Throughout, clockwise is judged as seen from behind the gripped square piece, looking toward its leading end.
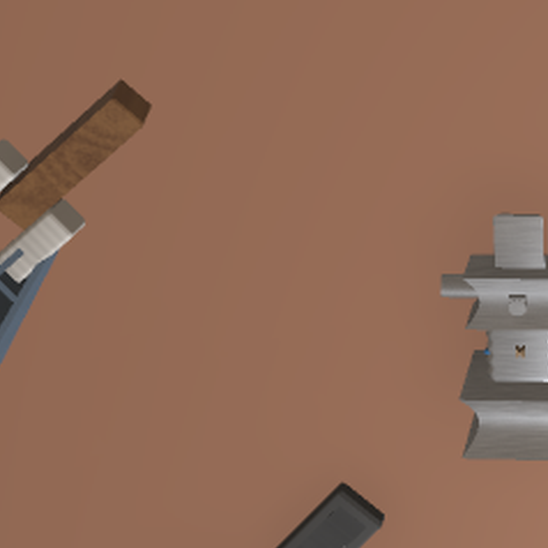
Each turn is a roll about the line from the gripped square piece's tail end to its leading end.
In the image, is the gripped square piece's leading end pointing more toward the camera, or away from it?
toward

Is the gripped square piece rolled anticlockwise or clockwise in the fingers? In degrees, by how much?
clockwise, 13°
